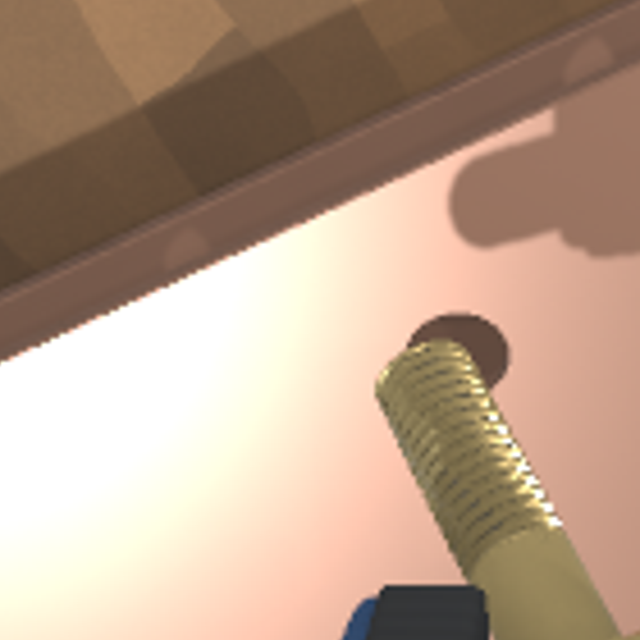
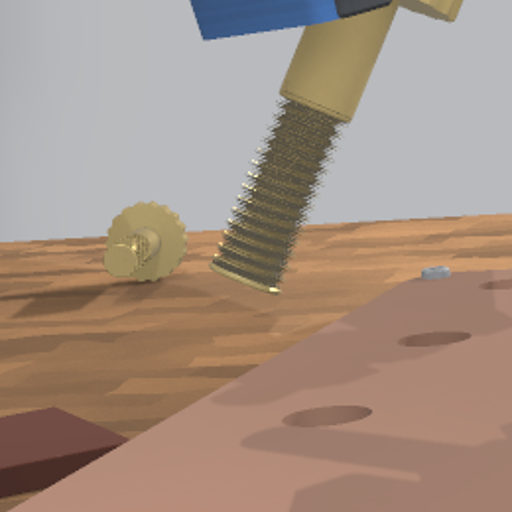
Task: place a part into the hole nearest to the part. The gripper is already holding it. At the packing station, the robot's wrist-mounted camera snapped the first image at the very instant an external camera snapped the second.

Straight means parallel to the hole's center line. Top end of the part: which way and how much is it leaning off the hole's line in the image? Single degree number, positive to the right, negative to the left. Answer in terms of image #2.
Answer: 28°
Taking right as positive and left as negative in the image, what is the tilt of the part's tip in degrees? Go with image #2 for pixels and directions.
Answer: -28°
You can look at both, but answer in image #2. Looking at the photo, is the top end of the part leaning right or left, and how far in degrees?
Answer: Right, 28°
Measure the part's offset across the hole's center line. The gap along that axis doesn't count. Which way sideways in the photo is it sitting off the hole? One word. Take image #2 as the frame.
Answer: left
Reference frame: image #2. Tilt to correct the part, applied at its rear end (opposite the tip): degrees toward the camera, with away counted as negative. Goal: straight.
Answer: 3°
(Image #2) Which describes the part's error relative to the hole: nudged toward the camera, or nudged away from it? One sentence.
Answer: It's nudged away from the camera.
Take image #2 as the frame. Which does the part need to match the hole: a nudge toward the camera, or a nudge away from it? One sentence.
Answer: It needs a nudge toward the camera.
